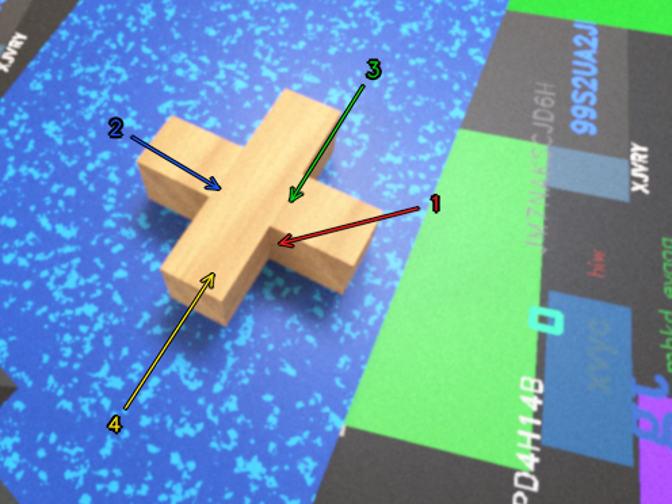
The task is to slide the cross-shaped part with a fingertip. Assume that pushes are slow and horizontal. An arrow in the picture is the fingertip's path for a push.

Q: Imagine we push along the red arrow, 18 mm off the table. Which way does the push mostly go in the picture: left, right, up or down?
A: left

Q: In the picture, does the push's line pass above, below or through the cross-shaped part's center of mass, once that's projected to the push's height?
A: Below it

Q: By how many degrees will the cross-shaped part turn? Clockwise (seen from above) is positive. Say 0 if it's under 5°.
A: 34
